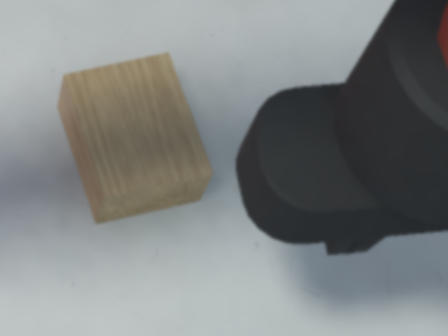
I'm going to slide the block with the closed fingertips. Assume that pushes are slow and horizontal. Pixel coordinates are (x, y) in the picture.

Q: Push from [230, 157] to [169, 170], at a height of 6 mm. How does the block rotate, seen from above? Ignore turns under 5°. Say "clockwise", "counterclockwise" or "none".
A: clockwise
